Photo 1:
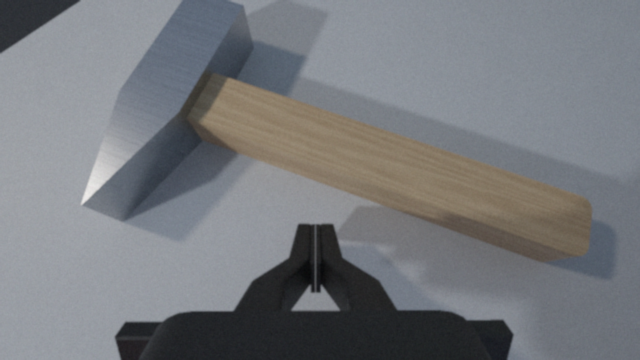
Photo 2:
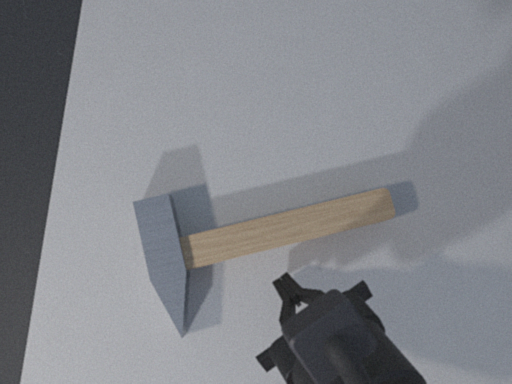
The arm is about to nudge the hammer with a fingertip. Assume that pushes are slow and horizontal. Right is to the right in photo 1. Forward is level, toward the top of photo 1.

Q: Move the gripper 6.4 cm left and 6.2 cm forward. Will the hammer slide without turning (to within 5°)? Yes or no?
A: Yes

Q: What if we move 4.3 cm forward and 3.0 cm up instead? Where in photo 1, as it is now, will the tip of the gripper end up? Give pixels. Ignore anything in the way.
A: [316, 112]

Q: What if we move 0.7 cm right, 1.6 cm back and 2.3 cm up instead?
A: [336, 271]

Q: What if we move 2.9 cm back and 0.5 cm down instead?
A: [315, 309]
